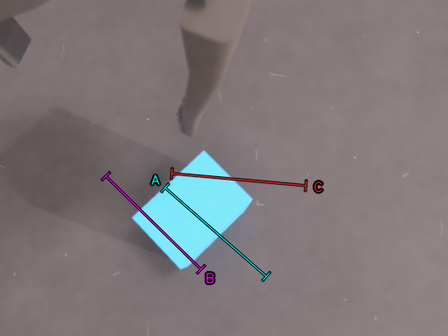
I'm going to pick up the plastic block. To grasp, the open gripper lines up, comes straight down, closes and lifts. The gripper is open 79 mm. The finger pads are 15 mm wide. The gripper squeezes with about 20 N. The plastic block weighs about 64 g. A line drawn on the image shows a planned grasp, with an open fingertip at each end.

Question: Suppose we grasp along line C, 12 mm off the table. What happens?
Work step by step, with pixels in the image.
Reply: Open fingertips: (171, 173) and (305, 185)
Way in: clear.
The fingers overlap it by 32 mm from their tips.
They meet a corner or a slope.
That's too steep for friction to hold.
Answer: It slips out as the fingers close.
